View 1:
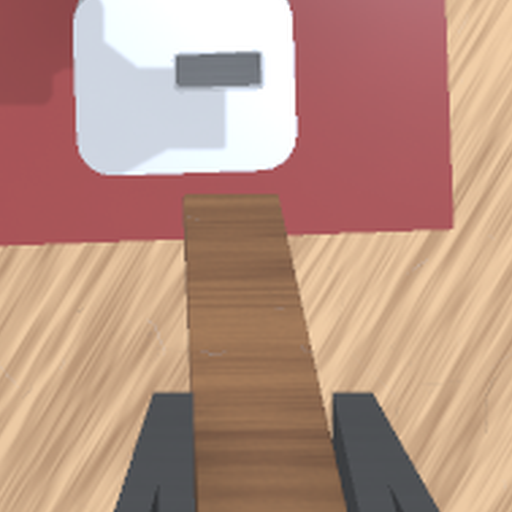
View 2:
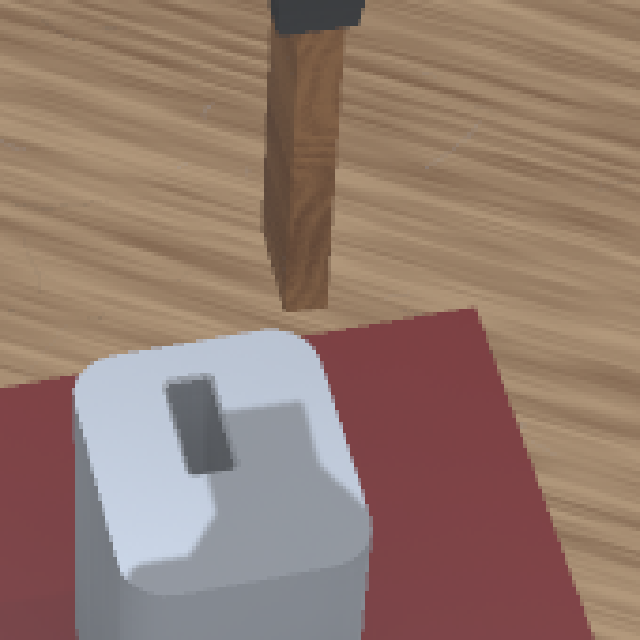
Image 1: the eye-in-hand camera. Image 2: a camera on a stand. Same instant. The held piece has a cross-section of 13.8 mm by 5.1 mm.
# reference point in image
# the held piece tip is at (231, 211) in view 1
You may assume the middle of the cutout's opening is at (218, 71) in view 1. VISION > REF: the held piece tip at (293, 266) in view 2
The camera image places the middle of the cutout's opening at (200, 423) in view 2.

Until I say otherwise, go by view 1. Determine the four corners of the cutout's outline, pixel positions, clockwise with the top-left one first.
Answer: (175, 56), (260, 53), (261, 86), (176, 89)

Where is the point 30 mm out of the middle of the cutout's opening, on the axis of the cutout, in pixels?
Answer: (224, 145)

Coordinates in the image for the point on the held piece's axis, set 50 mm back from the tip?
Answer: (259, 440)

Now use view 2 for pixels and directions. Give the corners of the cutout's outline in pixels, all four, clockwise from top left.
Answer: (165, 383), (208, 375), (235, 465), (191, 473)

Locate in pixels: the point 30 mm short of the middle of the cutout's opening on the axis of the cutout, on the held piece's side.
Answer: (205, 269)

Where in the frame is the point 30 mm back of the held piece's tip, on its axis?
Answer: (303, 92)

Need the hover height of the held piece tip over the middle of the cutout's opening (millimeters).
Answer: 26.9 mm

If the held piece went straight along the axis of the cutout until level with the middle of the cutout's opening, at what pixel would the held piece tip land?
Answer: (285, 404)

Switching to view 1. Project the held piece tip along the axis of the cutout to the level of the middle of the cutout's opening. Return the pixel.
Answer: (225, 136)

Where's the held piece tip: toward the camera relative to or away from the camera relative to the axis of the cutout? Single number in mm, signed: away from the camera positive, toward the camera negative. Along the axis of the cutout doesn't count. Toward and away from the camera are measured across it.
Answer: 11.0

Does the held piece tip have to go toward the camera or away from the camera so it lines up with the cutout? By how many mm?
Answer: Toward, 11.0 mm

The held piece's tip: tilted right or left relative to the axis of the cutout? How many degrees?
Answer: Left, 1 deg

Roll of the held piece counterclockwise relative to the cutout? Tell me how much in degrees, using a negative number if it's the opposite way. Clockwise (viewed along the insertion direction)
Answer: -2
